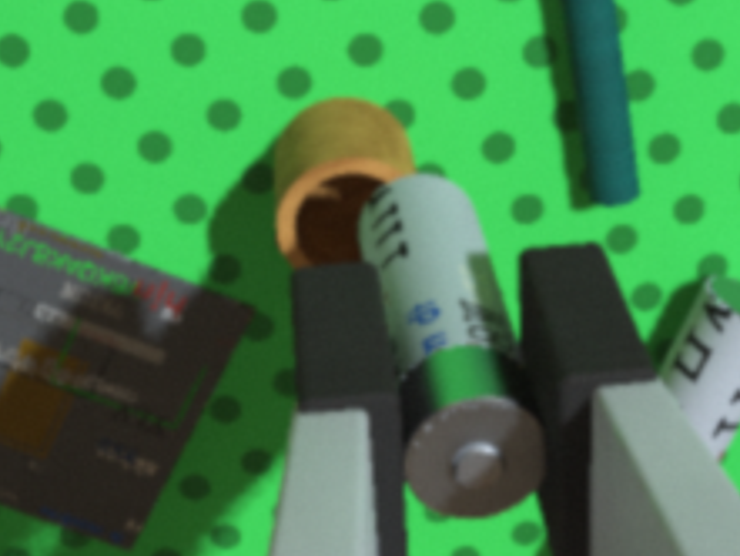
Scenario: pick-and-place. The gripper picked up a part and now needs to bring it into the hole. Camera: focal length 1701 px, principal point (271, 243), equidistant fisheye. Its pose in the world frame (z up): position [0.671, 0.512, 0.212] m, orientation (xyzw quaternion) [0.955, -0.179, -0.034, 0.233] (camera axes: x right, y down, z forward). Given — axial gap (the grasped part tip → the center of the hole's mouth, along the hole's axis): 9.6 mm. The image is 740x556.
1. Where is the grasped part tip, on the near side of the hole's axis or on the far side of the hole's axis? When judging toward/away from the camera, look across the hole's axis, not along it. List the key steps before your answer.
Leading end at (418, 226), hole at (352, 225)
Gap along the axis ≈ 9.6 mm
Pushed straight in, it lands at (410, 192)
Its miss has a component of 22.6 px to the near side
Scale that way ≈ 7.1 px/mm
Offset = 22.6 / 7.1 = 3.2 mm
So: near side
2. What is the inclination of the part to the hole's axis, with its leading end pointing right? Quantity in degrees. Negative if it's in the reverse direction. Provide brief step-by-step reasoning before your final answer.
Leading end at (418, 226)
50 mm back along its center line: (477, 462)
If it were straight, that would be at (467, 462)
The difference has a component of 10.5 px right
At about 10.48 px/mm, that's 10.5 / 10.48 = 1.0 mm
Its back end leans asin(1.0 / 50) = 1° that way, so its leading end points left
So: -1
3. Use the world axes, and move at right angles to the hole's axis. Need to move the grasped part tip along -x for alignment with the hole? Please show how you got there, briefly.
Move right ≈ -8.0 mm, along [0.98, -0.18, 0.00]
Move to the far side ≈ 3.2 mm, along [-0.18, -0.98, 0.00]
x: -8.0 × 0.98 + 3.2 × -0.18 = -8.4 mm
So: yes
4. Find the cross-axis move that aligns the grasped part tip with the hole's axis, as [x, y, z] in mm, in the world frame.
[-8.5, -1.7, 0.0]
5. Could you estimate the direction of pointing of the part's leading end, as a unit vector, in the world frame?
[-0.02, 0.01, -1.00]
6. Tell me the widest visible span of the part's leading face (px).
118
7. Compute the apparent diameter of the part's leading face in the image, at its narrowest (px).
104
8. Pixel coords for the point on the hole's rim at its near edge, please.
(342, 173)
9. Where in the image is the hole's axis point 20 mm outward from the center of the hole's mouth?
(362, 302)
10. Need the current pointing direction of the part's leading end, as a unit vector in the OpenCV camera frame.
[-0.04, -0.46, 0.89]
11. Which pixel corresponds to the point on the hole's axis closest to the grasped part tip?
(356, 260)
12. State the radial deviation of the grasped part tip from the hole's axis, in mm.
8.6
